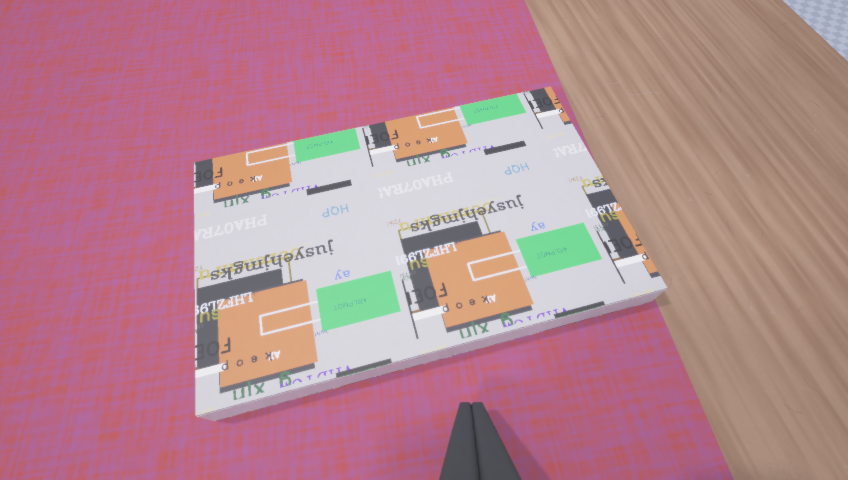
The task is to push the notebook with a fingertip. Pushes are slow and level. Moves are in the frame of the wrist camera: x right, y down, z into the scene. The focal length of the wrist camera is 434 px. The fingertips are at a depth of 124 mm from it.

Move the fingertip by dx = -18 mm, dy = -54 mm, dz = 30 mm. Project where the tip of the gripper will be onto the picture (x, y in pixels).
[411, 232]

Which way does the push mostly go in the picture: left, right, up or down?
up

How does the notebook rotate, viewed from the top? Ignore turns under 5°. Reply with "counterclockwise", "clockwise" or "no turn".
no turn
